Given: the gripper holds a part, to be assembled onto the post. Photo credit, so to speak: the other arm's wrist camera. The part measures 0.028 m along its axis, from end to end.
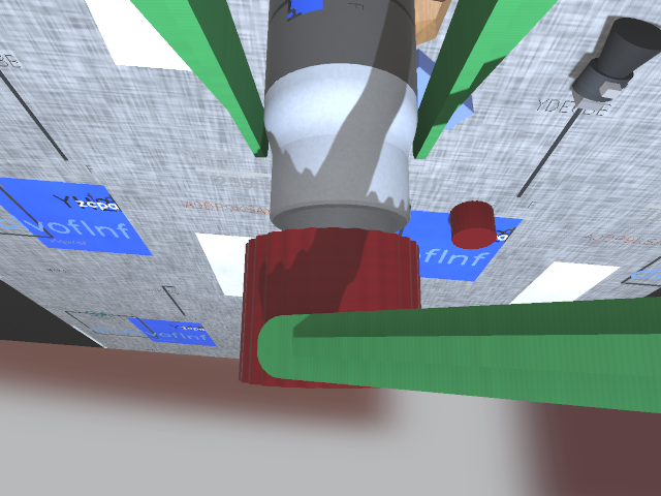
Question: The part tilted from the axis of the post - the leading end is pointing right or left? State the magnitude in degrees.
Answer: 0°
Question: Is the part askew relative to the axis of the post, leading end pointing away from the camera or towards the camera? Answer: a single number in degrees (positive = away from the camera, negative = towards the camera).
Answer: 0
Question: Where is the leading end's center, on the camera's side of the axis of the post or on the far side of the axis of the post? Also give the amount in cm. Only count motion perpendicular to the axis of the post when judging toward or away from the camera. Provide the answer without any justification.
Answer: 0.06 cm to the camera's side
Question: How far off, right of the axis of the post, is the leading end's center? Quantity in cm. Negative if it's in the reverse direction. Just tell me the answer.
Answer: -0.16
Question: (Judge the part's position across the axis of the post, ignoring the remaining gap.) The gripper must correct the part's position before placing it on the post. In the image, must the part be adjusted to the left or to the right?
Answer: To the right
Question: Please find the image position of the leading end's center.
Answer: (332, 249)
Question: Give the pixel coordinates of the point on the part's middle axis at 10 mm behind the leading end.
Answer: (332, 293)
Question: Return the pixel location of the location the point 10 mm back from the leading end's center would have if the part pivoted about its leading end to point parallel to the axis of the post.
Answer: (331, 293)
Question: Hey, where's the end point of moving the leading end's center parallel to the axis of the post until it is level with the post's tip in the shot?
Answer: (332, 223)
